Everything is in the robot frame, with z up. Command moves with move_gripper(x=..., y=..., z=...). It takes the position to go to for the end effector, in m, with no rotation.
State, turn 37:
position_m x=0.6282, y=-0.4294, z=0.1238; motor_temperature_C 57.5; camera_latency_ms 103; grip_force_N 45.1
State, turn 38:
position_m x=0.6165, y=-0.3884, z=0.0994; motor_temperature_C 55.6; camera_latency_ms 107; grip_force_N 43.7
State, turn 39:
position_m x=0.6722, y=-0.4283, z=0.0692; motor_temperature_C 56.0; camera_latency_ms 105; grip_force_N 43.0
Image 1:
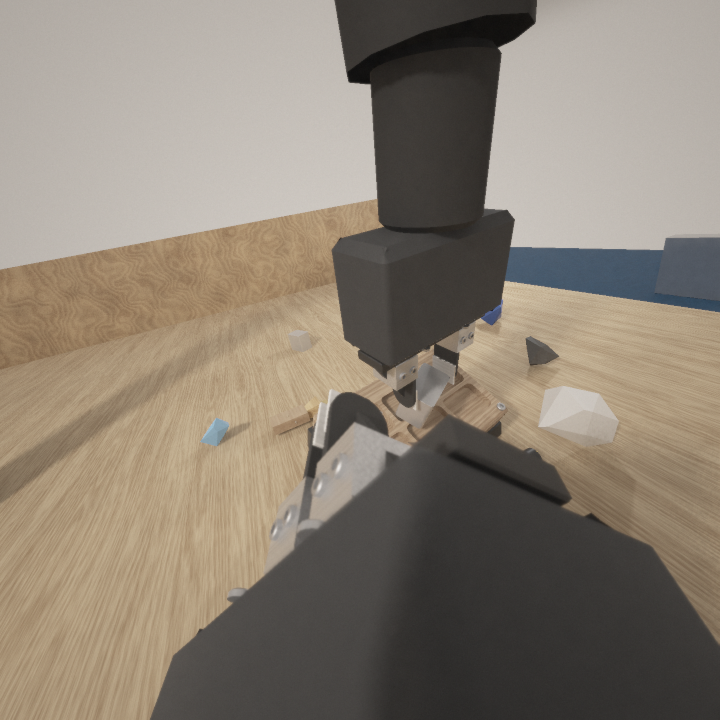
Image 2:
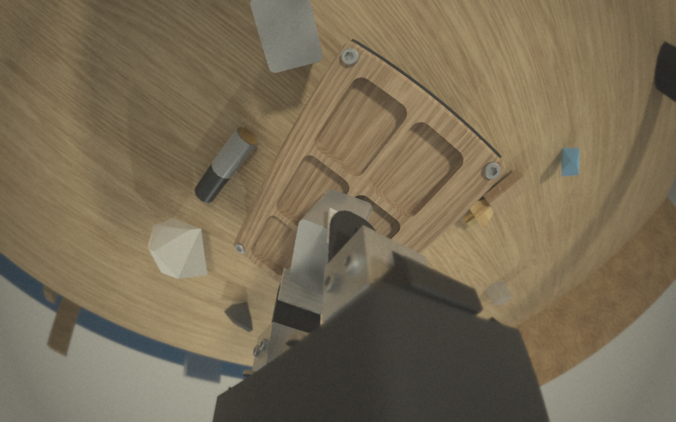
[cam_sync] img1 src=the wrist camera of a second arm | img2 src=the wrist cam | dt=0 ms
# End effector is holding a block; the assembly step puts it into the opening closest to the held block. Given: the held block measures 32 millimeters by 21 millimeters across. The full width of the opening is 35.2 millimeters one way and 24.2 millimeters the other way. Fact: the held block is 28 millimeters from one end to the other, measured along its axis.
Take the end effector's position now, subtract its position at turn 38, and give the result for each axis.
x=0.0557, y=-0.0399, z=-0.0302
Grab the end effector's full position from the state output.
x=0.6722, y=-0.4283, z=0.0692
